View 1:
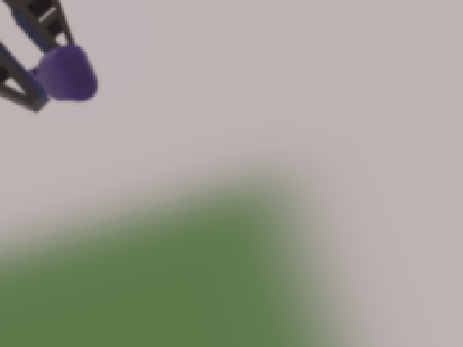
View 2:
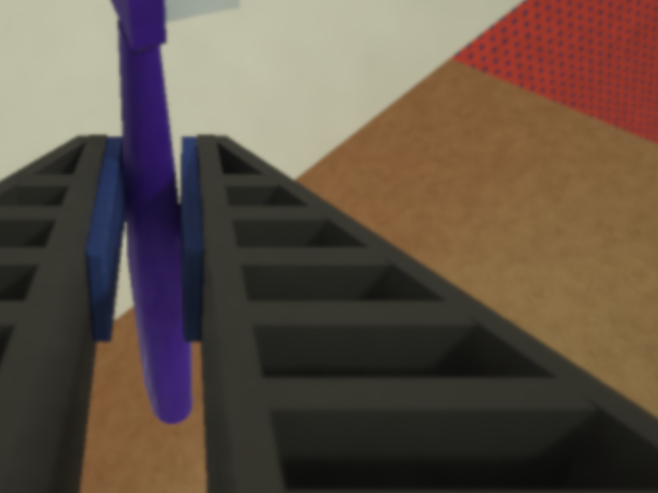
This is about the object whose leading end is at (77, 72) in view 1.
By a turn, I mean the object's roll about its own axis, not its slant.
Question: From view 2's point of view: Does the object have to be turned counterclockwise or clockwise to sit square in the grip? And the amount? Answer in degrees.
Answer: 17° clockwise
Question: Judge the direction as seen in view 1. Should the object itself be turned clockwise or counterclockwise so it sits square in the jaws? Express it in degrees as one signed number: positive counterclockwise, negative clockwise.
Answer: 17
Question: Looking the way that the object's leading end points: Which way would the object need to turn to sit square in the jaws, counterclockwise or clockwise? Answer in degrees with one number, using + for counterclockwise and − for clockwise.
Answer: -17
